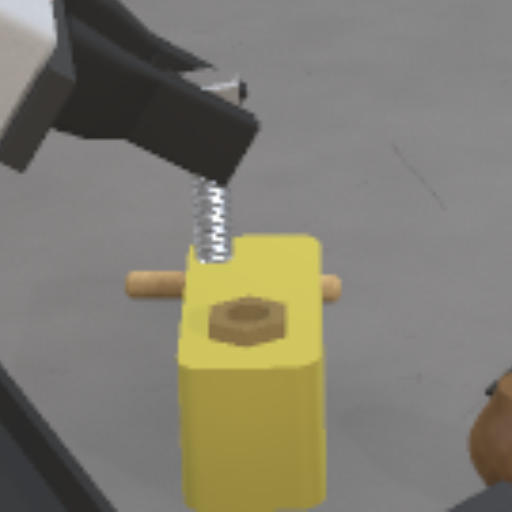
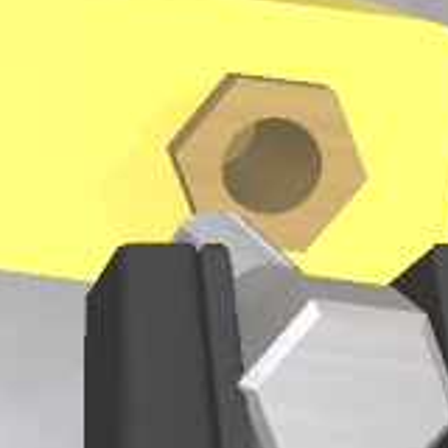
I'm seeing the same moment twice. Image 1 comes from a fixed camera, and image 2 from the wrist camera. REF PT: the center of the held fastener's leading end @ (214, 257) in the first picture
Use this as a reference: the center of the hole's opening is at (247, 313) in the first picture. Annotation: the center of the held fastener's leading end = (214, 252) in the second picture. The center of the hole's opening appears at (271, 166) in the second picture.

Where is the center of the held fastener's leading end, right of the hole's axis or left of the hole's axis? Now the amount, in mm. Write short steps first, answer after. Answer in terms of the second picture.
Tip at (214, 252), hole at (271, 166)
Gap along the axis ≈ 9.2 mm
Pushed straight in, it lands at (187, 226)
Its miss has a component of 80.6 px left
Scale that way ≈ 11.22 px/mm
Offset = 80.6 / 11.22 = 7.2 mm
Answer: left, 7.2 mm
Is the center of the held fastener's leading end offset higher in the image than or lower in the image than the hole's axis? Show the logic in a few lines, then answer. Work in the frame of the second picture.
Tip at (214, 252), hole at (271, 166)
Gap along the axis ≈ 9.2 mm
Pushed straight in, it lands at (187, 226)
Its miss has a component of 60.7 px down in the image
Scale that way ≈ 10.86 px/mm
Offset = 60.7 / 10.86 = 5.6 mm
Answer: lower
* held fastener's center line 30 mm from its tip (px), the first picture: (208, 113)
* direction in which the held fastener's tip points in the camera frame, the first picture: [0.04, 0.99, 0.13]
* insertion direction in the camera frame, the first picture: [0.03, 0.99, 0.15]
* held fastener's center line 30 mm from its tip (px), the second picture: (319, 365)
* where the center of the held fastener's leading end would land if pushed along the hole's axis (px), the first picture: (216, 301)
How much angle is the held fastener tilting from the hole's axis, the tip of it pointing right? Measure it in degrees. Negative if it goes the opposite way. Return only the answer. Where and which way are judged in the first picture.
0
